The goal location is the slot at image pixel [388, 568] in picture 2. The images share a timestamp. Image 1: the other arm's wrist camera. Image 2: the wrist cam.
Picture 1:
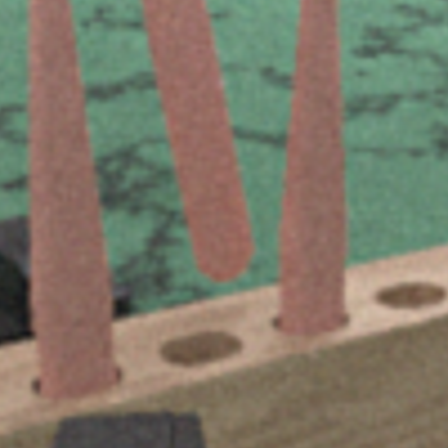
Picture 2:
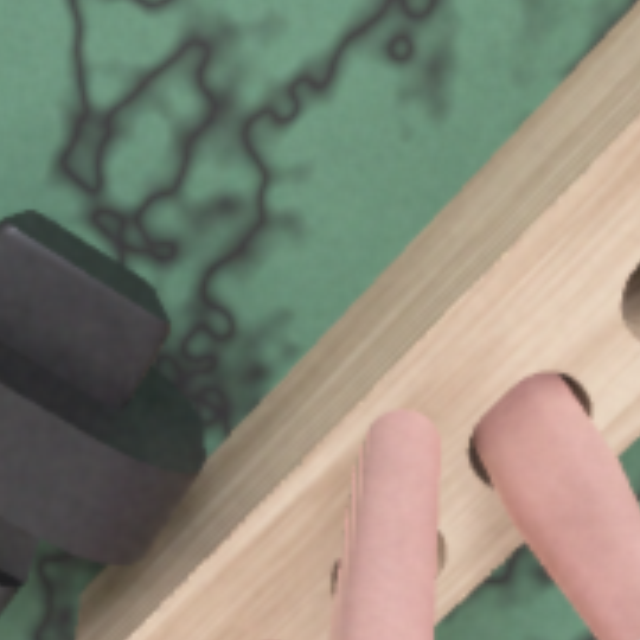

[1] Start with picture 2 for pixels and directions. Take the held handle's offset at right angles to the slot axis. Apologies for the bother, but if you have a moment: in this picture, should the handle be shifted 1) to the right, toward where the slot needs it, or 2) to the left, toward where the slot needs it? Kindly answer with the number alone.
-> 2
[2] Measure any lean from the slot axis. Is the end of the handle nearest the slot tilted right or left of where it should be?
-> right
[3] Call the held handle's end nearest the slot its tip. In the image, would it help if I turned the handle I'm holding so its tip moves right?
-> No
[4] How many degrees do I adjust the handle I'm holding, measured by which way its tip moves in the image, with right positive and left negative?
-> -10°
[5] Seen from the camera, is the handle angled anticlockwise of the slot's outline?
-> Yes
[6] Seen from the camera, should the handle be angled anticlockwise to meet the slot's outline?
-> No
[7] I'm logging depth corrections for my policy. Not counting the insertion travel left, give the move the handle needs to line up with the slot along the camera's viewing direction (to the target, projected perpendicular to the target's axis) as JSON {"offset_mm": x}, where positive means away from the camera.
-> {"offset_mm": 21.0}
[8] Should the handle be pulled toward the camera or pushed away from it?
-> pushed
